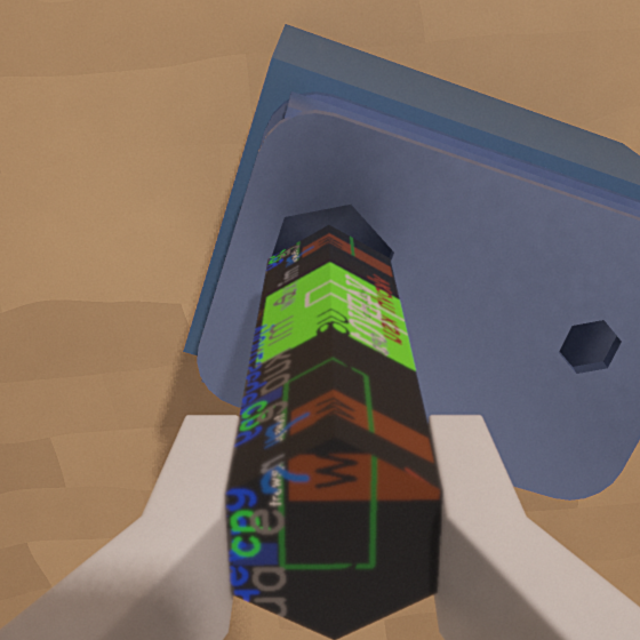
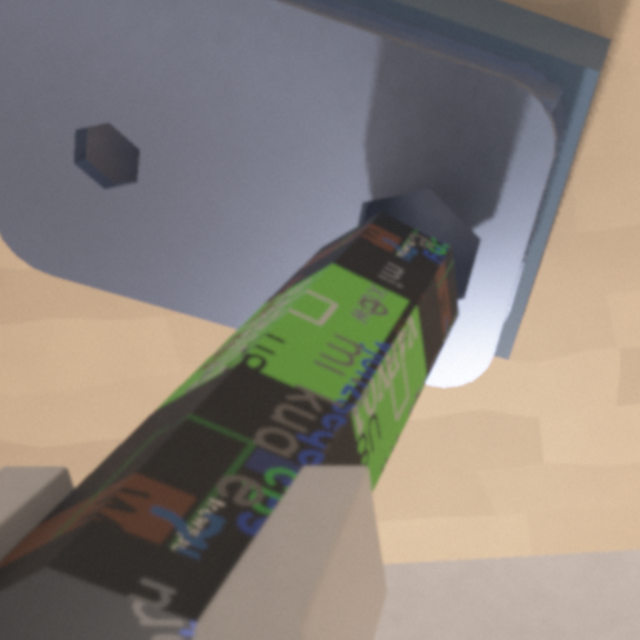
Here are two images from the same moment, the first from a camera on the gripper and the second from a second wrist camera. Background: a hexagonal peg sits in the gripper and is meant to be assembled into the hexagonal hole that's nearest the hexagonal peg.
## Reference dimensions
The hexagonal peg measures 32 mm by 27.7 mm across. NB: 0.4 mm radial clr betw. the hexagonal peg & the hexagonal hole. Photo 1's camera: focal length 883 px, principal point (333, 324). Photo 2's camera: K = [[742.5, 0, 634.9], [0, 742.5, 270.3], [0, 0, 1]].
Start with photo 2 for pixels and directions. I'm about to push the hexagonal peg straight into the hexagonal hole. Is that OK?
Not yet. Twist the hexagonal peg 19° clockwise, as seen from its rear end. Then guide it straight in.
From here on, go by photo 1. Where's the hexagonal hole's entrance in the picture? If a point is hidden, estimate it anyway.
(329, 264)
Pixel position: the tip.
(329, 292)
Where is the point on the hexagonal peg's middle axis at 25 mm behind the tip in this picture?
(330, 334)
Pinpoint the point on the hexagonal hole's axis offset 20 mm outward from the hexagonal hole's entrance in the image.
(329, 295)
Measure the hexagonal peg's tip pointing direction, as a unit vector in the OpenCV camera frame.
[-0.01, -0.38, 0.92]
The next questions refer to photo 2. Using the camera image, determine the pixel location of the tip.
(392, 281)
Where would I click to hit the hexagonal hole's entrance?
(414, 251)
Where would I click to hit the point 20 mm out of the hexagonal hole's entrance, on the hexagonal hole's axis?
(388, 285)
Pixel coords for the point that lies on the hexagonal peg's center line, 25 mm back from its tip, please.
(350, 339)
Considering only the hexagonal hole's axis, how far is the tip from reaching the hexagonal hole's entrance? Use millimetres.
17.8 mm
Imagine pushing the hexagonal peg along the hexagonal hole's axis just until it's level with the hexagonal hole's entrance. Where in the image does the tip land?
(415, 251)
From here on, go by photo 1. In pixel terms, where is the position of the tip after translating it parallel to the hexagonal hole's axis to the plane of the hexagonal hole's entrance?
(328, 264)
